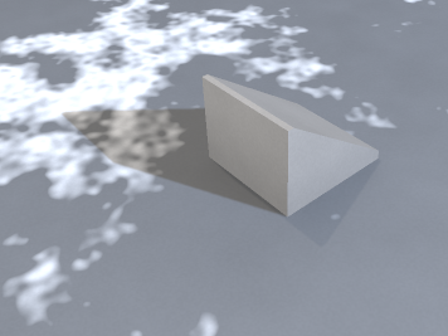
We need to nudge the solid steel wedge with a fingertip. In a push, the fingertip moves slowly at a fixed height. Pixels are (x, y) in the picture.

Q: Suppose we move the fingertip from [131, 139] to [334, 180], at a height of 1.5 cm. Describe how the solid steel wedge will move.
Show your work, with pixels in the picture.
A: In the picture, it goes mostly right.
The center of mass is at [280, 137]. Projected to the push's height, it's at [280, 124].
The push's line passes below the center of mass.
Pushing right, below the center of mass, turns it counterclockwise.
Answer: It slides, and turns counterclockwise by about 25° (seen from above).
